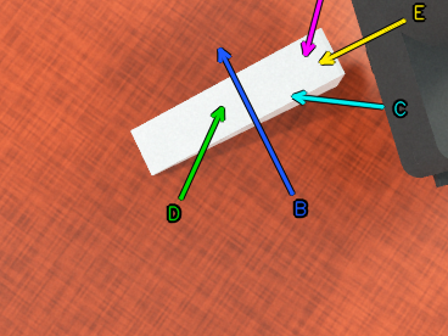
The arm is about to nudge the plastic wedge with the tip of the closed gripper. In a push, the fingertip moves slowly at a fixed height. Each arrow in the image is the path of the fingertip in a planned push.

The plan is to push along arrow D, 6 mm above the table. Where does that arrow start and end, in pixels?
From (181, 198) to (221, 108)

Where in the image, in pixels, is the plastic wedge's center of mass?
(260, 92)

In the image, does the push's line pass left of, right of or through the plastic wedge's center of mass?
Left of it

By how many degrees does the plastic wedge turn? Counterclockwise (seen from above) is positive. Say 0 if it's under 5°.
-26
